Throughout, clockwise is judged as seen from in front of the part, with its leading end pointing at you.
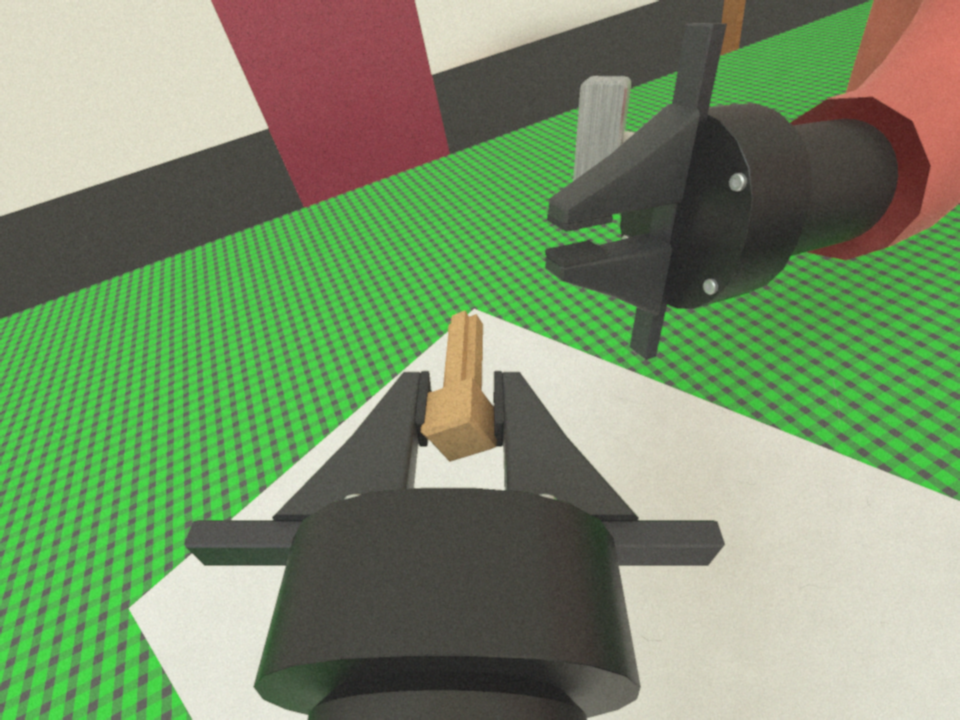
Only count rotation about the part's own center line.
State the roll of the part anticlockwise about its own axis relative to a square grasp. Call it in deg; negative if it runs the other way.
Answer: -27
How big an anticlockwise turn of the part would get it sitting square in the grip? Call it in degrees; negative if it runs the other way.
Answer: +27
